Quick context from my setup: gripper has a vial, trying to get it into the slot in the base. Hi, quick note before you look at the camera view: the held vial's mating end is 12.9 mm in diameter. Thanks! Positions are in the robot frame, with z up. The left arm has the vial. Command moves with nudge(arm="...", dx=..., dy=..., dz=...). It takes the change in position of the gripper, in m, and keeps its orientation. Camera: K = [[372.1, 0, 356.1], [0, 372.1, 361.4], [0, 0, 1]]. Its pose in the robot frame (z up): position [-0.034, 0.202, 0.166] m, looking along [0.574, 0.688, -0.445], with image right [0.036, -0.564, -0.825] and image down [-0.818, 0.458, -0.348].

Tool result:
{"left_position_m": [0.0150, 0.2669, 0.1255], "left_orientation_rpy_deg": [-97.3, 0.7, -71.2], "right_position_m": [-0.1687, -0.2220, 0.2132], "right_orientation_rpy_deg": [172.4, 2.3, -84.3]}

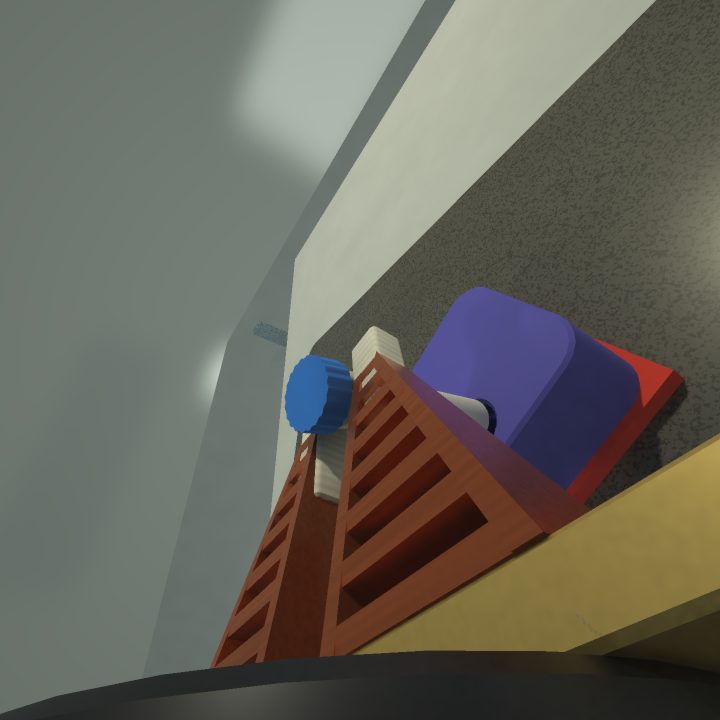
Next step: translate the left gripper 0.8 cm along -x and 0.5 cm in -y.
nudge(arm="left", dx=-0.0080, dy=-0.0050, dz=0.0000)
